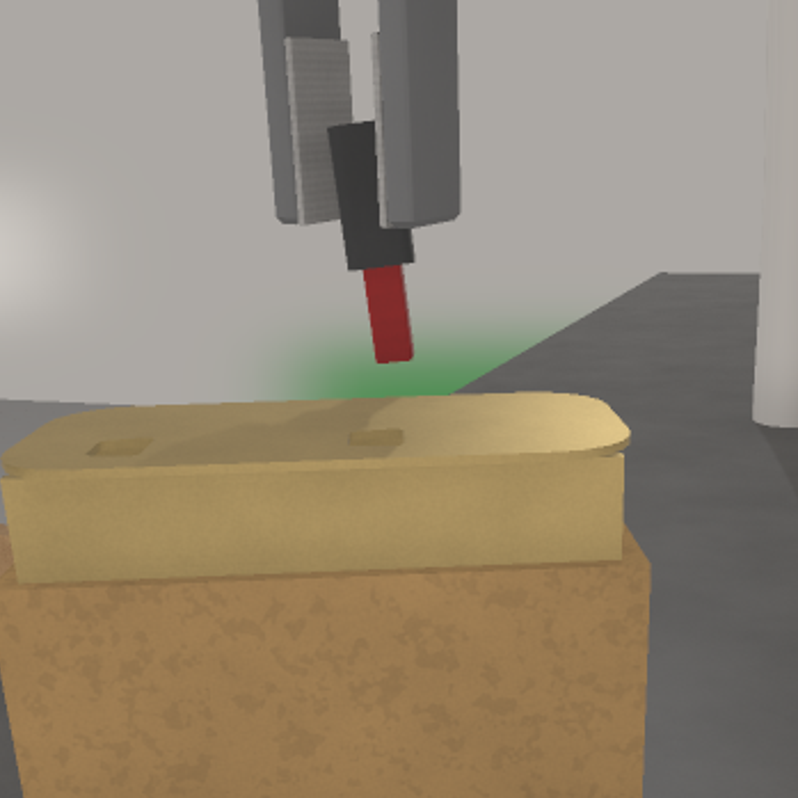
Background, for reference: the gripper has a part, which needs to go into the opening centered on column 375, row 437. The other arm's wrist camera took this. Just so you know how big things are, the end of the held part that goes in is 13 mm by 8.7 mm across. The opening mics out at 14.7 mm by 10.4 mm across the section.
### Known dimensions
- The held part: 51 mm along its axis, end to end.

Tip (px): (395, 359)
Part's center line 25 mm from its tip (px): (380, 249)
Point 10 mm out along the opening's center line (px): (373, 384)
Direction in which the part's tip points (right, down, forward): [0.13, 0.95, 0.30]
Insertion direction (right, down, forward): [0.03, 0.94, 0.34]
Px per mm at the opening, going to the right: 5.3
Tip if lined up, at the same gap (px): (374, 407)
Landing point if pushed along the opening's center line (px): (396, 384)
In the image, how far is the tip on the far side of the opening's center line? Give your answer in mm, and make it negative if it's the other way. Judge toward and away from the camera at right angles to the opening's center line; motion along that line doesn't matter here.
+56.1
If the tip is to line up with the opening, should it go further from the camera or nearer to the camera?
Nearer
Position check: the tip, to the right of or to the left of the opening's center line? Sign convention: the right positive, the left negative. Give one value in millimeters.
+4.9
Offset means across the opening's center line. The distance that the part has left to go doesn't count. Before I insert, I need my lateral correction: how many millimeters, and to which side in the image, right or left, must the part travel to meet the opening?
4.9 mm, left
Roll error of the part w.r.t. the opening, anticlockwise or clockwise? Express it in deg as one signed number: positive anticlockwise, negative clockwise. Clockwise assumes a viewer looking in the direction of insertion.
-2.5
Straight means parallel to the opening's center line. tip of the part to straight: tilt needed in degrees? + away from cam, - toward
+3.1°
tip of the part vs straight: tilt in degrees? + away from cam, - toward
-3.1°
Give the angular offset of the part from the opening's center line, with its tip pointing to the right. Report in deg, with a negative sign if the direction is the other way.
+5.5
